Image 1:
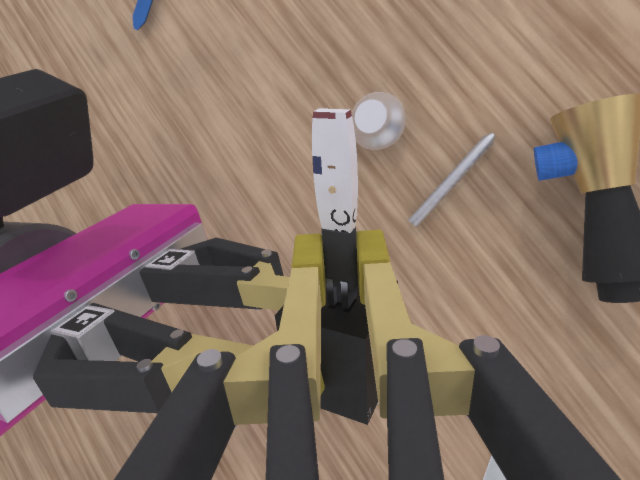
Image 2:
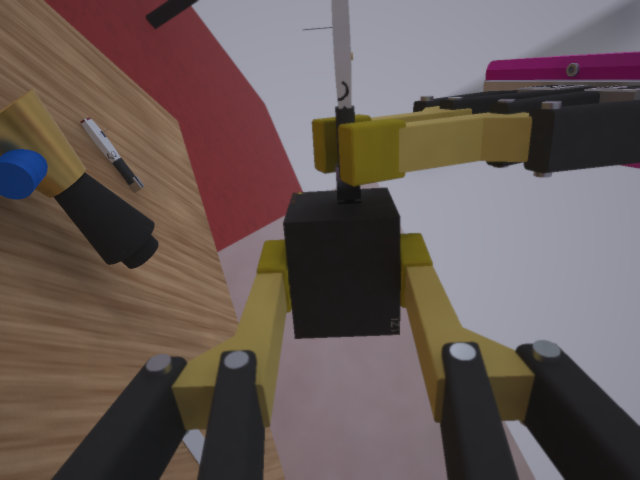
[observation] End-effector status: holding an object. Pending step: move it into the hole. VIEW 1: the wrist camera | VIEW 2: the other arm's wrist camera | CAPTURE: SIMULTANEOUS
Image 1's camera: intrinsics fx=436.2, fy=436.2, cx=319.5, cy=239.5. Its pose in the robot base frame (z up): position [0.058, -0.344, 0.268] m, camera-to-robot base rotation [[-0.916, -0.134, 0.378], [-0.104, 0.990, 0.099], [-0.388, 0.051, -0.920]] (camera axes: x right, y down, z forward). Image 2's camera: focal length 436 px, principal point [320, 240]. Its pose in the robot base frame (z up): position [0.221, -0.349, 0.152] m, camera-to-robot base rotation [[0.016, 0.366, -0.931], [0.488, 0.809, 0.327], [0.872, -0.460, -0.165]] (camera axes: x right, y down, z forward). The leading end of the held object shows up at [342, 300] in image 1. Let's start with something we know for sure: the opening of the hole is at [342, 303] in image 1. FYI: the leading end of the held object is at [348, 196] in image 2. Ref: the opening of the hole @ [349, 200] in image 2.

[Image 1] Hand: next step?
It's lined up and straight, so guide it straight in.
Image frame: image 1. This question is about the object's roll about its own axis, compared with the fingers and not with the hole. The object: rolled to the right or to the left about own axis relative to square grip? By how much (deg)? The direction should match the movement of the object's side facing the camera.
Left, 25°
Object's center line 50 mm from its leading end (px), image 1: [333, 138]
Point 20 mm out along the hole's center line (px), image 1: [339, 247]
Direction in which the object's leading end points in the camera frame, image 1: [0.07, 0.87, 0.48]
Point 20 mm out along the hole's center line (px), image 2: [346, 129]
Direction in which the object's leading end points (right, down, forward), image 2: [0.07, 0.93, 0.37]
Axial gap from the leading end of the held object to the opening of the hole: 1.1 mm
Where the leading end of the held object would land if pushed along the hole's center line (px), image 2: [349, 200]
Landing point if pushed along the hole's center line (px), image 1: [342, 303]
